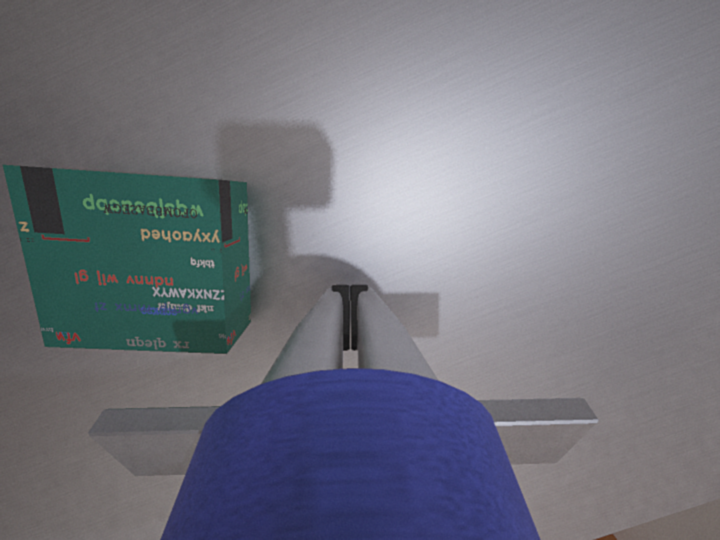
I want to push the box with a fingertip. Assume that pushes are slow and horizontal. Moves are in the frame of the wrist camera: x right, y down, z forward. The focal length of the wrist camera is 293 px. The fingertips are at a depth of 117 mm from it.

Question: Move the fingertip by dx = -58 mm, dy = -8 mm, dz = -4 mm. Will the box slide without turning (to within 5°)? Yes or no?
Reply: Yes

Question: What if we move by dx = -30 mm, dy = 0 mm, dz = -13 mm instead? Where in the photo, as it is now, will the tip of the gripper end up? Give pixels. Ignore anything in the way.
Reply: (264, 294)

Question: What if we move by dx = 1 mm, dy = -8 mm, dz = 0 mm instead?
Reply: (352, 272)

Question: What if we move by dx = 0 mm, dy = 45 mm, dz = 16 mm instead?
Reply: (351, 388)

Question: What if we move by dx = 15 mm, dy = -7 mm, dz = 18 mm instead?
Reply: (383, 274)

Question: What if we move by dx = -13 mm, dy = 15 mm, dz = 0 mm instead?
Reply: (317, 329)

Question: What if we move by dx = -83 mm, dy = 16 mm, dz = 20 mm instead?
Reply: (173, 321)

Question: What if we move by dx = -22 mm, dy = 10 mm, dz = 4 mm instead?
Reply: (295, 316)

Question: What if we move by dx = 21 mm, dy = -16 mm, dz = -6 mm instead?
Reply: (404, 251)
